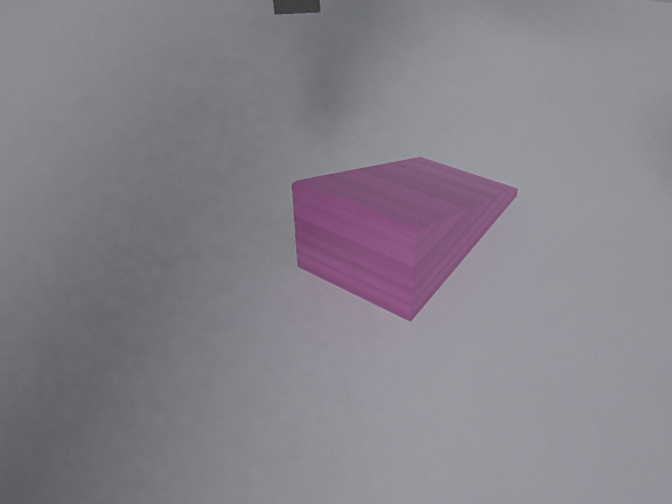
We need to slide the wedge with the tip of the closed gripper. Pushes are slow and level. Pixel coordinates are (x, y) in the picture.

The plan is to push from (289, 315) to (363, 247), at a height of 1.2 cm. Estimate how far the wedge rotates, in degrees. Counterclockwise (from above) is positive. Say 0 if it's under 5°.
0
